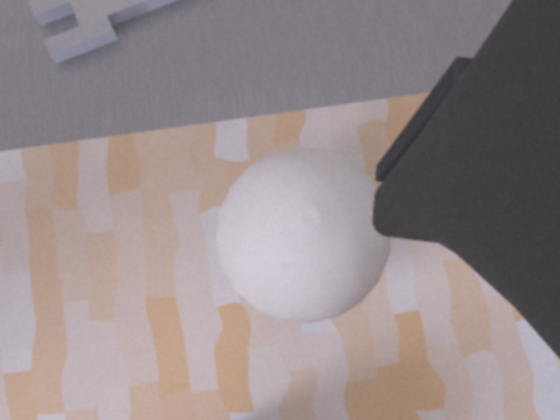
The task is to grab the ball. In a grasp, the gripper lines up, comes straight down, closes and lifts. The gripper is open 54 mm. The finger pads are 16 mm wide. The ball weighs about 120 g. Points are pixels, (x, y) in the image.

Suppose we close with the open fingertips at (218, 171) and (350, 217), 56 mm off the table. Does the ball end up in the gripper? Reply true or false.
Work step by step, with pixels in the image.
Way in: a finger hits the ball at (351, 229).
Answer: false
